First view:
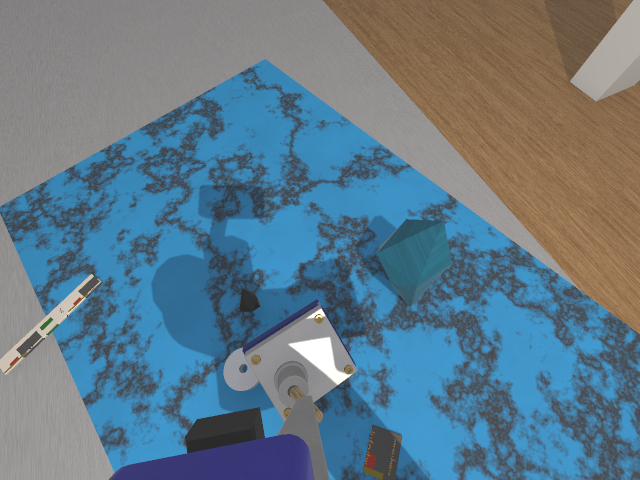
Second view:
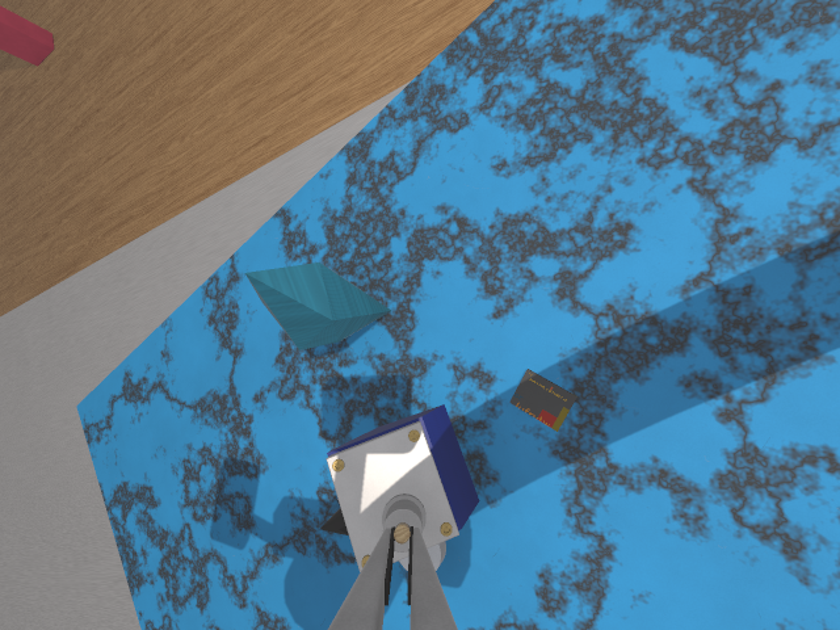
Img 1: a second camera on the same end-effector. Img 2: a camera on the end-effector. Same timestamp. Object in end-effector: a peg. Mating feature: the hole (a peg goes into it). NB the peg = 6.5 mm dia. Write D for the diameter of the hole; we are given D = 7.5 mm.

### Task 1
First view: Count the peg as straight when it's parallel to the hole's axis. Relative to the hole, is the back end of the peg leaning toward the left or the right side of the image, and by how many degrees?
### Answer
Toward the right side, 16 degrees

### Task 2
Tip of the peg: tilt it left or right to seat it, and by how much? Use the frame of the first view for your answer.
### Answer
Right by 16°
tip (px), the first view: (294, 391)
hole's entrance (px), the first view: (293, 391)
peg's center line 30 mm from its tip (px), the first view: (315, 415)
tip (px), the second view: (402, 530)
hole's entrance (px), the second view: (402, 530)
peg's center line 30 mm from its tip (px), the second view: (402, 534)
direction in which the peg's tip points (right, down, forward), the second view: [-0.06, 0.47, 0.88]
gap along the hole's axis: 1.0 mm
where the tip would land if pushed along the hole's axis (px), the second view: (402, 529)
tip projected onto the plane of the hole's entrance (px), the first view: (294, 391)
